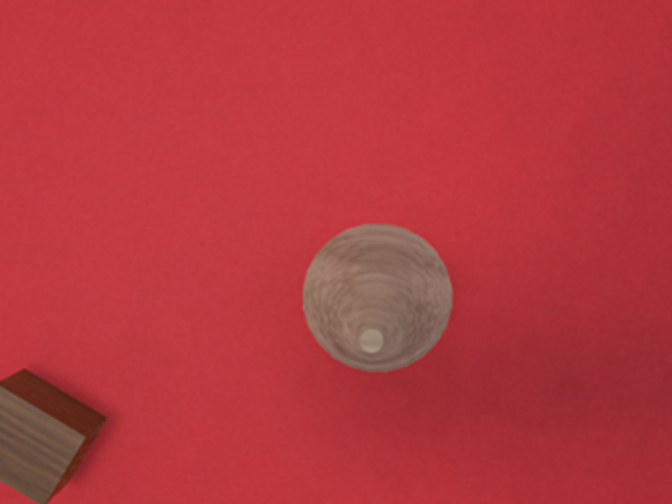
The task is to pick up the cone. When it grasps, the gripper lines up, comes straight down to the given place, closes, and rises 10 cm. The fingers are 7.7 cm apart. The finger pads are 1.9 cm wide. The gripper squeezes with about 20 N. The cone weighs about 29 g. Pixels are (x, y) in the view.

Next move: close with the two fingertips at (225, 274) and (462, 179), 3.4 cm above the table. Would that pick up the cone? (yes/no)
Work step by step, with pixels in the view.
Way in: clear.
Between the pads: nothing. They close 0.7 cm to the side of it.
Answer: no
